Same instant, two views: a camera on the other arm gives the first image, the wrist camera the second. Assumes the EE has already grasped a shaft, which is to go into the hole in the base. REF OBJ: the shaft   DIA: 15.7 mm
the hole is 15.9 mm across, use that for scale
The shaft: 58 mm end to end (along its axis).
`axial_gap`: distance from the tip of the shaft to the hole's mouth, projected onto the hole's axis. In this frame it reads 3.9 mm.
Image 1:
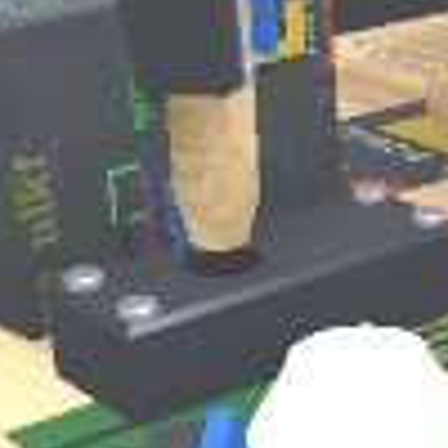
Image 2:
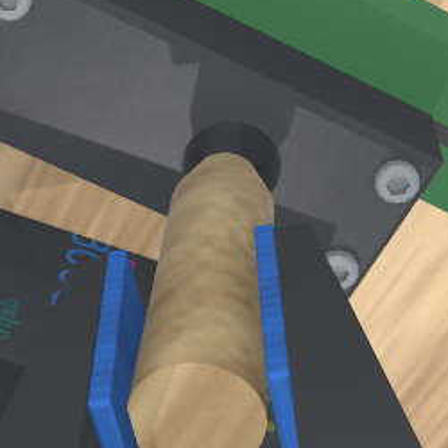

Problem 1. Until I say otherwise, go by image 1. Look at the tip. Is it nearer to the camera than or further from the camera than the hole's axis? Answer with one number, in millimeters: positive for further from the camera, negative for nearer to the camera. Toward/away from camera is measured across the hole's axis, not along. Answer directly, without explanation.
1
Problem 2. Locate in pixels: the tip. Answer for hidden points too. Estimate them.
(219, 240)
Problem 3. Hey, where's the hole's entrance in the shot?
(223, 261)
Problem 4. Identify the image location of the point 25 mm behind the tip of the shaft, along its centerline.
(211, 112)
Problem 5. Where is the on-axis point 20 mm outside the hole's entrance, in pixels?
(213, 160)
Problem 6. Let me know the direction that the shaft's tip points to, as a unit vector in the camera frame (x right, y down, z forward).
[-0.01, 0.92, 0.40]
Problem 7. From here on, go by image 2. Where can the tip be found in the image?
(225, 181)
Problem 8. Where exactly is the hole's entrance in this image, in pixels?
(231, 166)
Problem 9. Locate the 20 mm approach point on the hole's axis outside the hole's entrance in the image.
(225, 231)
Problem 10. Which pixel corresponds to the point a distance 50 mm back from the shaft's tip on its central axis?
(201, 377)
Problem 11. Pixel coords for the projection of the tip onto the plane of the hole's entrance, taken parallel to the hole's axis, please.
(226, 170)
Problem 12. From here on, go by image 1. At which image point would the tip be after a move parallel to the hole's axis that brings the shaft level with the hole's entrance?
(221, 259)
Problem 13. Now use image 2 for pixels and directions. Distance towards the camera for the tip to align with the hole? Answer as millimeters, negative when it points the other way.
1
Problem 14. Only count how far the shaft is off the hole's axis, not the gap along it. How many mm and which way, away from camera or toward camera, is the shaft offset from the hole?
1 mm away from the camera.
